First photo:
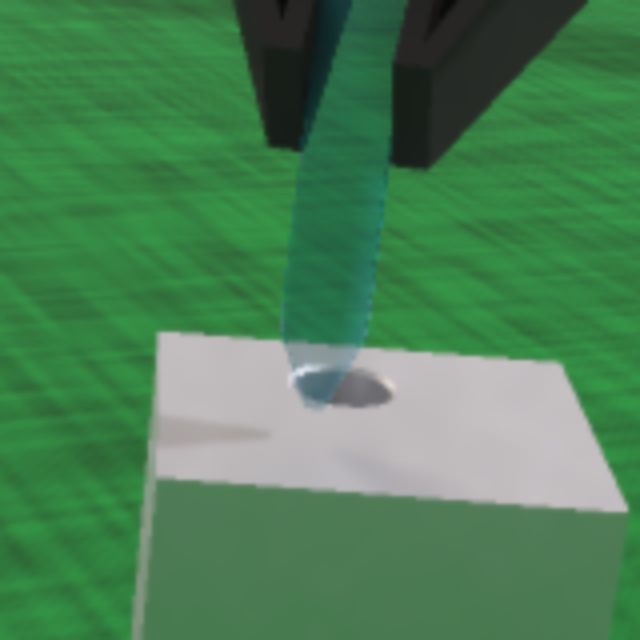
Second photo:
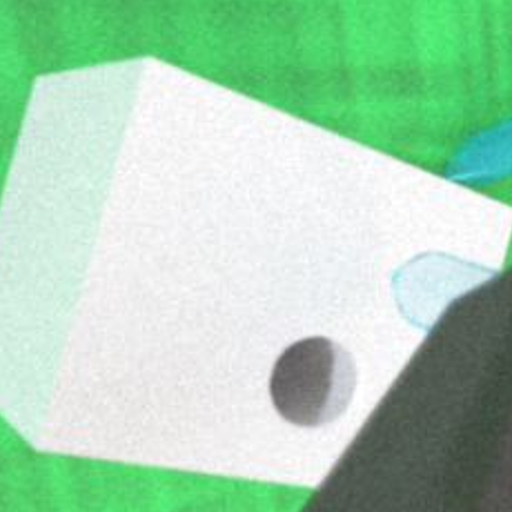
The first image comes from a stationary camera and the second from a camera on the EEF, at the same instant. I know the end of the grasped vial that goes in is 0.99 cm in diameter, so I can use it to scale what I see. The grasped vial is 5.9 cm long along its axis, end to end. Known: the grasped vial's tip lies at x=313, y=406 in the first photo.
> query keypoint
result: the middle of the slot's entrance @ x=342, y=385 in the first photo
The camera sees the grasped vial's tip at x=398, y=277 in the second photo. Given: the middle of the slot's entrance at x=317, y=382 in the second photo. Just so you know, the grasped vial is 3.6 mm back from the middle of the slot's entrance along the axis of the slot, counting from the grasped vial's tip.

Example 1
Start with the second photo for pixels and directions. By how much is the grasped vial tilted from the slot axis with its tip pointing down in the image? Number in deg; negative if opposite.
-5

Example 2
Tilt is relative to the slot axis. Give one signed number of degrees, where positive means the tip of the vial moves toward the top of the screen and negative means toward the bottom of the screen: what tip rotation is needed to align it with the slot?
-5

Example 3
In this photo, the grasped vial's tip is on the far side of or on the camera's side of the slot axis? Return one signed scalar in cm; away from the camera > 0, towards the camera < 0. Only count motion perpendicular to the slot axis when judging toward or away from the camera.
0.43

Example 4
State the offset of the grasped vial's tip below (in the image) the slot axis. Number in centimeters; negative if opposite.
-1.61

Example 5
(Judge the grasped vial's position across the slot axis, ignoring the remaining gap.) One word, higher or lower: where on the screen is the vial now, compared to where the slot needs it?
higher
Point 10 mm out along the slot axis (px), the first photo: x=351, y=308
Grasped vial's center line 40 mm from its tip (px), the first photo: x=357, y=61
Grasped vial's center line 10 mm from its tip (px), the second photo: x=436, y=291
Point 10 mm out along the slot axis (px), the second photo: x=354, y=398
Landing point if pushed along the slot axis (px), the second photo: x=384, y=274
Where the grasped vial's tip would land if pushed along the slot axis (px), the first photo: x=310, y=435

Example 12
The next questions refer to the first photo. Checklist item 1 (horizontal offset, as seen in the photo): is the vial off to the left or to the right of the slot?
Left
